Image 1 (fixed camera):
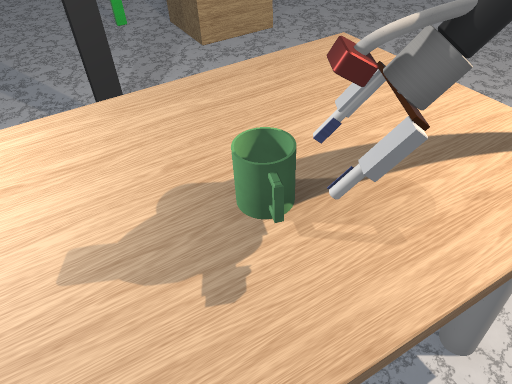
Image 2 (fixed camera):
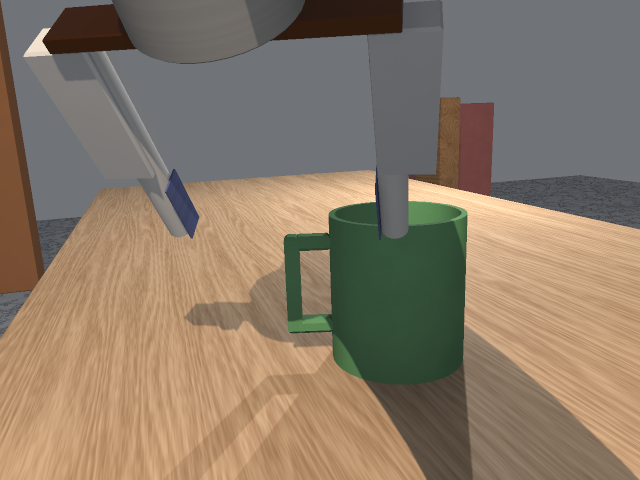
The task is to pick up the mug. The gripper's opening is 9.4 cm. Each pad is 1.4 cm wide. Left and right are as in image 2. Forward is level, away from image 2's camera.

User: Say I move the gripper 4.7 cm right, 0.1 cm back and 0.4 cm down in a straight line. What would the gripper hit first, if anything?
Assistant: Nothing
